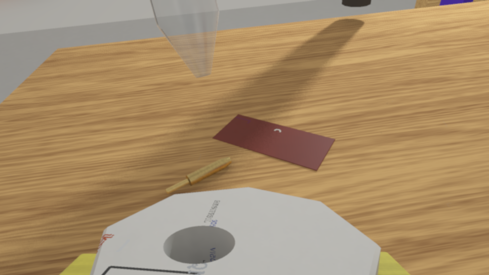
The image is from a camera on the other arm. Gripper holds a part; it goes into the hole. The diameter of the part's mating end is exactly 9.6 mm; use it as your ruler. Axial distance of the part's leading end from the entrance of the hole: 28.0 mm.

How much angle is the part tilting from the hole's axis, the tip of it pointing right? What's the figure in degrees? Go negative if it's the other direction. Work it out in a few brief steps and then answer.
Tip at [203, 75]
10 mm back along its center line: [186, 10]
If it were straight, that would be at [201, 6]
The difference has a component of 16.0 px left
At about 6.77 px/mm, that's 16.0 / 6.77 = 2.4 mm
Its back end leans asin(2.4 / 10) = 14° that way, so its tip points right
=> 14
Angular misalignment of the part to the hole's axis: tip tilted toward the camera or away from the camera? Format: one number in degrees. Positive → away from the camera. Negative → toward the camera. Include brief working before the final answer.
If it were straight, the part would be seen about 90° from end-on
It's seen about 96° from end-on
Its back end leans 96 - 90 = 6° away from the camera, so its tip points toward the camera
=> -6
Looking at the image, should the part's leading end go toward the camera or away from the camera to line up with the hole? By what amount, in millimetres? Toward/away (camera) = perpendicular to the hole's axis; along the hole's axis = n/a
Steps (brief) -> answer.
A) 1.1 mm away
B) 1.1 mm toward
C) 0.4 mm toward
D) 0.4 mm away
Tip at [203, 75], hole at [199, 242]
Gap along the axis ≈ 28.0 mm
Pushed straight in, it lands at [207, 238]
Its miss has a component of 3.4 px away from the camera
Scale that way ≈ 3.0 px/mm
Offset = 3.4 / 3.0 = 1.1 mm
=> B
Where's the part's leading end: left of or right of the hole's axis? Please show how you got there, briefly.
Tip at [203, 75], hole at [199, 242]
Gap along the axis ≈ 28.0 mm
Pushed straight in, it lands at [207, 238]
Its miss has a component of 7.5 px right
Scale that way ≈ 5.81 px/mm
Offset = 7.5 / 5.81 = 1.3 mm
=> Right
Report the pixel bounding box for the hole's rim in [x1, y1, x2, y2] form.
[163, 225, 235, 263]
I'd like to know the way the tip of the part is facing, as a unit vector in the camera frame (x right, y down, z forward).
[0.24, 0.96, 0.14]
